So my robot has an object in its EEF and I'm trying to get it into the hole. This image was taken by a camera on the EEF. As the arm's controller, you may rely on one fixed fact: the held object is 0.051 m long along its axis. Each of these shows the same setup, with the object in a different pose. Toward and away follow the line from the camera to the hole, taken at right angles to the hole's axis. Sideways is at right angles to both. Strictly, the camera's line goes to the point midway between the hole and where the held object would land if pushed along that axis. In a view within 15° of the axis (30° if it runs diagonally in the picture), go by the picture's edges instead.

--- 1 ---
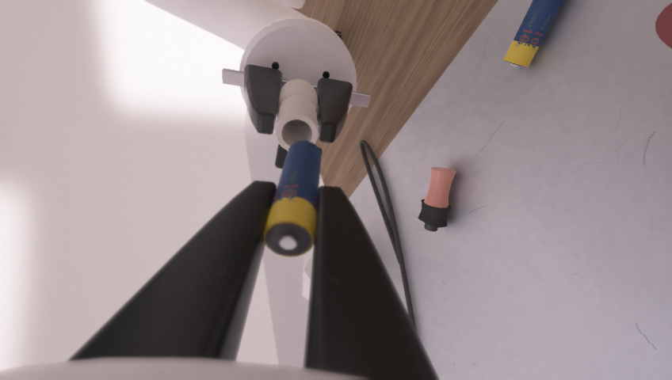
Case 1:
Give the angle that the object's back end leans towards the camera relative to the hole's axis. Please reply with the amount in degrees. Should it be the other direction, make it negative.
0.0
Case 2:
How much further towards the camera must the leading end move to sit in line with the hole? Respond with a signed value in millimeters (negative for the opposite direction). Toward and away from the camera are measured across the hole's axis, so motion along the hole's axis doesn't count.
-1.1
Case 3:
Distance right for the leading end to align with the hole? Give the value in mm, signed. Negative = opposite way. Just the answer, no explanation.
-3.5
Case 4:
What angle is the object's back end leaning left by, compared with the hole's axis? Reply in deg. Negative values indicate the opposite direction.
+5.2
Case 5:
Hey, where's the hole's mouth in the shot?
(297, 134)
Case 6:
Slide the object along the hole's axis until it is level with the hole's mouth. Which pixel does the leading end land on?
(304, 132)
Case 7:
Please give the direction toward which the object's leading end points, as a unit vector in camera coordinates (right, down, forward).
[0.00, -0.57, 0.82]
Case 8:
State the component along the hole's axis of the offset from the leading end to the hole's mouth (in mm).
23.4 mm

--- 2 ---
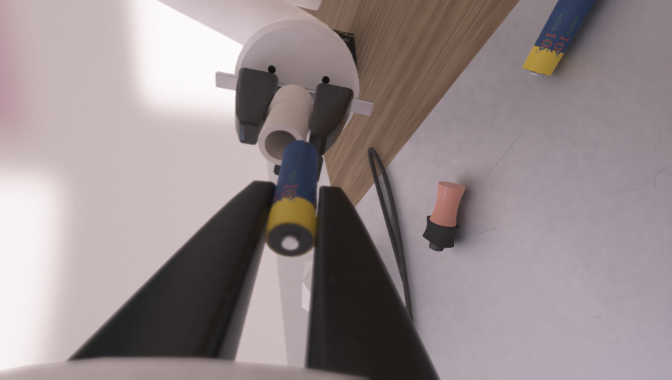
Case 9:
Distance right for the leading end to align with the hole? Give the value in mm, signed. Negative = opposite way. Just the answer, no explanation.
-8.9
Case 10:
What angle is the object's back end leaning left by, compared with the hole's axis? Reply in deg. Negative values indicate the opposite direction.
-1.3
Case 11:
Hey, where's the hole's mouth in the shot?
(281, 145)
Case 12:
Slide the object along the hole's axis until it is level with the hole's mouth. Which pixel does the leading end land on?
(302, 146)
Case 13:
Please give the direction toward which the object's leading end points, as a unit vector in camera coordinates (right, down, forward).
[-0.04, -0.58, 0.81]
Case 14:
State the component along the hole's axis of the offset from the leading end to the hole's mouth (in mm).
8.3 mm

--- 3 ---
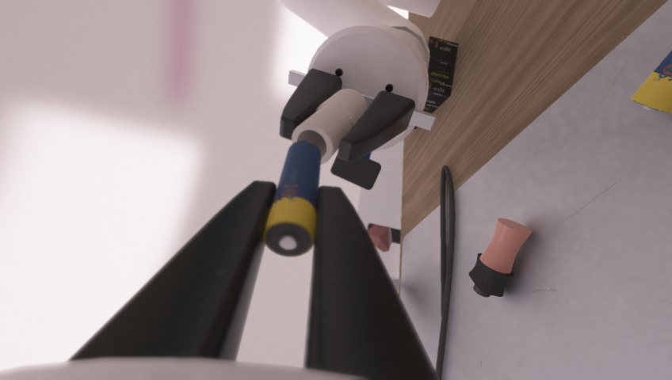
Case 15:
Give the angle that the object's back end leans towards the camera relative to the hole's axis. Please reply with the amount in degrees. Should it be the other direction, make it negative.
+13.8
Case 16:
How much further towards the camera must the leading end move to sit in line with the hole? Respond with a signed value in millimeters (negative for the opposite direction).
-2.7
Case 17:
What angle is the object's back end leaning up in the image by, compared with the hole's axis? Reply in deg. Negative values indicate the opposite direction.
-15.7
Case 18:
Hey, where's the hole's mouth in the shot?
(311, 145)
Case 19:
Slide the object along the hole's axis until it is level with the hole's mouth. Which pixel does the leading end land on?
(316, 143)
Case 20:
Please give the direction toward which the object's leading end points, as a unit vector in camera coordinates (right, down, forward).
[0.00, -0.57, 0.82]
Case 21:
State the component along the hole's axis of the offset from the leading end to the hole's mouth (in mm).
12.6 mm

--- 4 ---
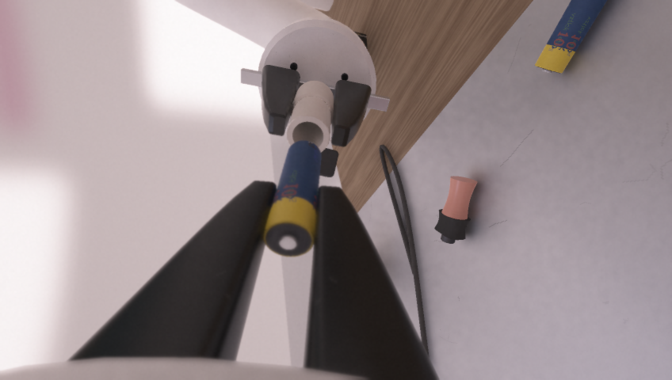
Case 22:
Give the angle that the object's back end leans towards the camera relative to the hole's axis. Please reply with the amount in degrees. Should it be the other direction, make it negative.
0.0
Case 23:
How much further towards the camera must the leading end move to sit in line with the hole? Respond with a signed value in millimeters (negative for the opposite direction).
0.0
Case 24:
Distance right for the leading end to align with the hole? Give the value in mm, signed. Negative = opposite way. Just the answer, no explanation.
0.0
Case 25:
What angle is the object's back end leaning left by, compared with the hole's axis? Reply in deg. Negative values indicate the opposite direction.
0.0
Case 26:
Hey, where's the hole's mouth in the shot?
(308, 136)
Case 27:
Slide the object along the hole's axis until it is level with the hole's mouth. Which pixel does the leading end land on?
(308, 136)
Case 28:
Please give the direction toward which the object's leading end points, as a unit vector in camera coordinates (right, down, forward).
[0.00, -0.57, 0.82]
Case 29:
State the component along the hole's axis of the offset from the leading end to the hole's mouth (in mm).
19.0 mm

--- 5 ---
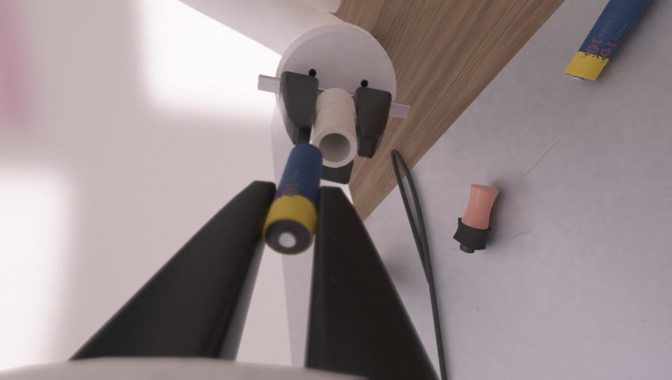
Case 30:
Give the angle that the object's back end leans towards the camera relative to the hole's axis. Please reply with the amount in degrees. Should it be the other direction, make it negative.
+2.5
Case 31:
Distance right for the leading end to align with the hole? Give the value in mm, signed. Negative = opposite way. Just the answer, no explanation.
+12.0
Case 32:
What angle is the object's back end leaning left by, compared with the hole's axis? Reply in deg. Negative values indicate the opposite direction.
+1.2
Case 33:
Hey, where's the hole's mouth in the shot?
(334, 148)
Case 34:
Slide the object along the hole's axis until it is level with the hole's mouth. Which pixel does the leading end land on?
(308, 146)
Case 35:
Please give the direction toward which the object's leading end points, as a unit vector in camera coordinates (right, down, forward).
[0.02, -0.54, 0.84]
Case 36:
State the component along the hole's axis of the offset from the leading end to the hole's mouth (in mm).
10.9 mm
